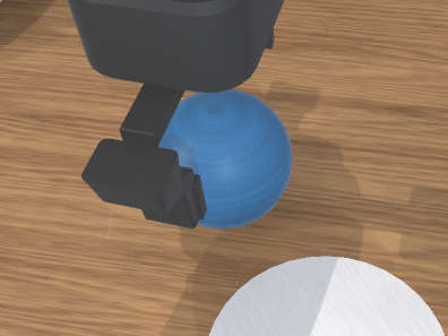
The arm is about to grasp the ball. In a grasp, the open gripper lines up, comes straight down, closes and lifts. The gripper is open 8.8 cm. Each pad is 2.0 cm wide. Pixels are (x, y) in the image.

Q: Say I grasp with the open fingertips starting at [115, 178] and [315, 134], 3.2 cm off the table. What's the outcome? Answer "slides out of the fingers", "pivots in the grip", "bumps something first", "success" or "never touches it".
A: success
